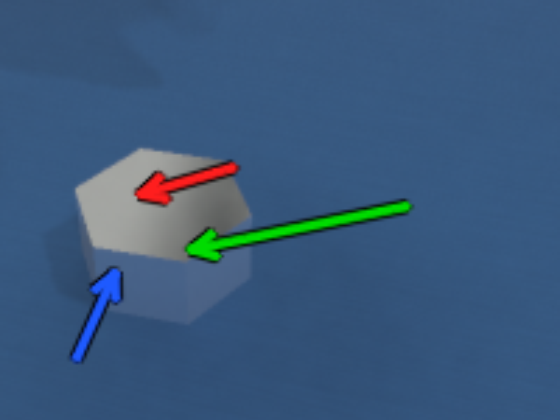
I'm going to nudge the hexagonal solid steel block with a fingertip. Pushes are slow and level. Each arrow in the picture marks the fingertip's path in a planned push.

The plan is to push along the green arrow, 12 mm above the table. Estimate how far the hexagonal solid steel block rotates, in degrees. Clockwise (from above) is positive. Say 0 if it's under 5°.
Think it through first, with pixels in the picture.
The push goes from (406, 206) to (192, 249).
In the picture, it goes mostly left.
The center of mass is at (163, 233). Projected to the push's height, it's at (162, 223).
The push's line passes below the center of mass.
Pushing left, below the center of mass, turns it clockwise.
Answer: 30
